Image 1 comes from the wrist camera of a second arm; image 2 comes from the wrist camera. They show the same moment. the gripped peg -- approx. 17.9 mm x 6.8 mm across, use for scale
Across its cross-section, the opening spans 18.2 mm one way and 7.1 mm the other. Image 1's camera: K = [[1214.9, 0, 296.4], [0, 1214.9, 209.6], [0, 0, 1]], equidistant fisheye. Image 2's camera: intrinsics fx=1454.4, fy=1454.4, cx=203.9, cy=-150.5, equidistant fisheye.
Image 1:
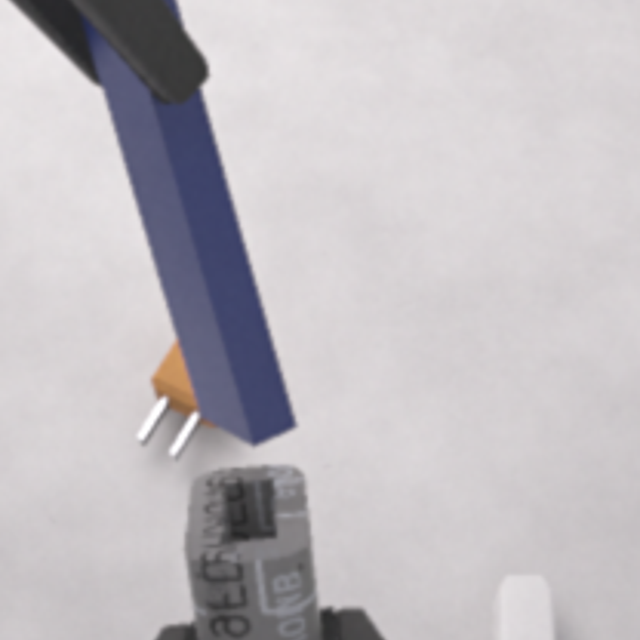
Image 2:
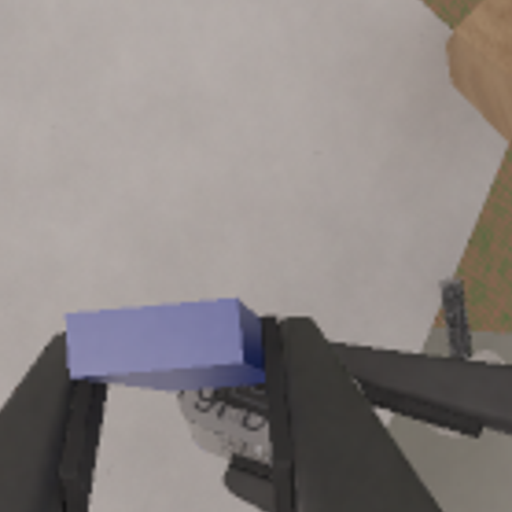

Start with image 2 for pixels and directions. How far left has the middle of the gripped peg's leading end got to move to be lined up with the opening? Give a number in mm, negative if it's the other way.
-7
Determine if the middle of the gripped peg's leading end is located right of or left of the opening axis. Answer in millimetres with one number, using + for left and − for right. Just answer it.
7
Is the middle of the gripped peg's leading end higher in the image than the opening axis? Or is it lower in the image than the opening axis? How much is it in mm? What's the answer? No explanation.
4 mm higher
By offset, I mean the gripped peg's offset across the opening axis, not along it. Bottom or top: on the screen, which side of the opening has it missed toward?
top
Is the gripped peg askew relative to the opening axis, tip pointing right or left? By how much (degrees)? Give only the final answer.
3.6 degrees right
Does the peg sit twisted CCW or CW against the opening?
It sits twisted 26.5° CCW.
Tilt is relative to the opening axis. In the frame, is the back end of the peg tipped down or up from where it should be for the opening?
down
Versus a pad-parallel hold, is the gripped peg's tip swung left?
no
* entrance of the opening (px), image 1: (249, 509)
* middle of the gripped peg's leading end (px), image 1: (247, 422)
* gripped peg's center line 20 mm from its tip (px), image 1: (207, 288)
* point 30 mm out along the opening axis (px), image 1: (223, 299)
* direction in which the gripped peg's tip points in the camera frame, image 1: [0.26, 0.94, 0.21]
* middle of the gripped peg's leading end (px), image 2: (226, 365)
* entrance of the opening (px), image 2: (271, 397)
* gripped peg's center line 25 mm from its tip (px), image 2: (208, 358)
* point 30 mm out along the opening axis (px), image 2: (270, 363)
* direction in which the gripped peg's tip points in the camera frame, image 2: [0.11, 0.38, 0.92]
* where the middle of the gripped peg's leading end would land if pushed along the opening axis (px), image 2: (228, 376)
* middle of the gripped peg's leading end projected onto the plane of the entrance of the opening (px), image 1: (255, 484)
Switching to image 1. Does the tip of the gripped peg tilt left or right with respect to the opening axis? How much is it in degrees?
9.1 degrees right
